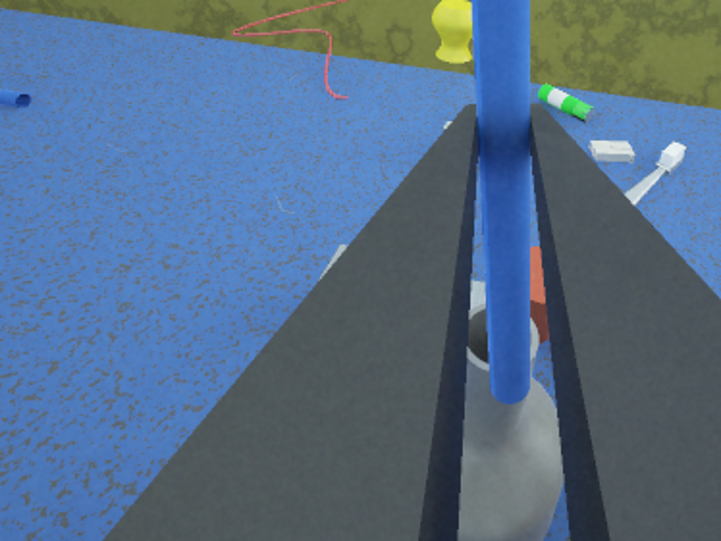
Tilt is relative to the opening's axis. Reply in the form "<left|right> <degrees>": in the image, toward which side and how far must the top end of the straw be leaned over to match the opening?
right 8
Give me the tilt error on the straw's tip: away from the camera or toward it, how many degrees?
Toward the camera, 2°
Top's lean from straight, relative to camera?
2° away from the camera.
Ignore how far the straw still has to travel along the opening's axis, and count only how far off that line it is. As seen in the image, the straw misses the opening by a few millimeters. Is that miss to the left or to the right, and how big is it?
To the right, 5.0 mm
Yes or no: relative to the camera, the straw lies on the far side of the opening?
No
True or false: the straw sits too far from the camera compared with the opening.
False
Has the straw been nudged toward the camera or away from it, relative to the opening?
Toward it
